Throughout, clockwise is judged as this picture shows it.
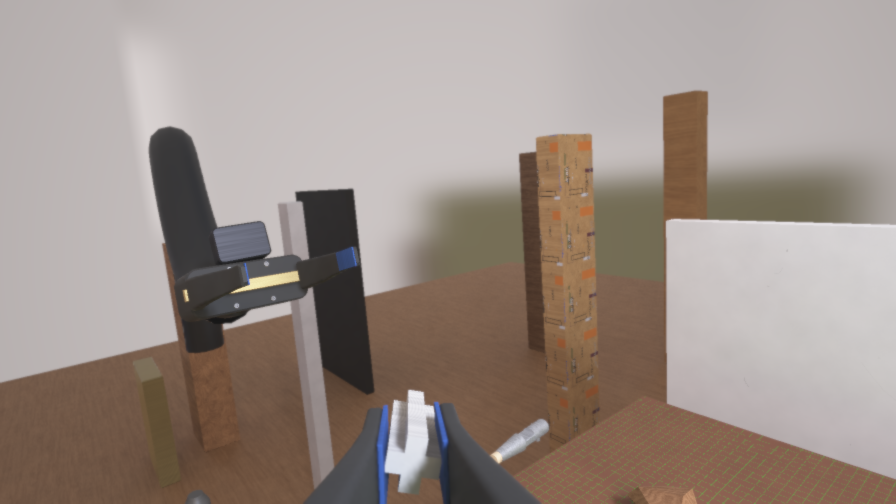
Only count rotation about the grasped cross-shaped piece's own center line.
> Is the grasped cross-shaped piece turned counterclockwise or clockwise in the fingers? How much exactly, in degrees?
clockwise, 12 deg

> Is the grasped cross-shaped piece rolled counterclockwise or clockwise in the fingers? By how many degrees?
clockwise, 12 deg
